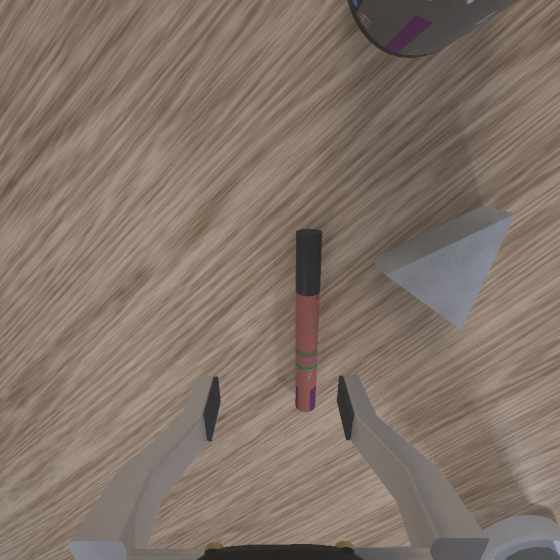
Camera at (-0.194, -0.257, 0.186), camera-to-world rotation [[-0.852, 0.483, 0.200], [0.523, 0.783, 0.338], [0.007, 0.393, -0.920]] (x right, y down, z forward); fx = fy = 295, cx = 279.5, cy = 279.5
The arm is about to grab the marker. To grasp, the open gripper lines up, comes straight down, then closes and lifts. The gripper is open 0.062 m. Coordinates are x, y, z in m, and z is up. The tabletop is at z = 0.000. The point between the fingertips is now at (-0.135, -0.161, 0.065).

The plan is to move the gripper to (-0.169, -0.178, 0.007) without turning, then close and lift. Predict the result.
It's held firmly, and lifts cleanly.
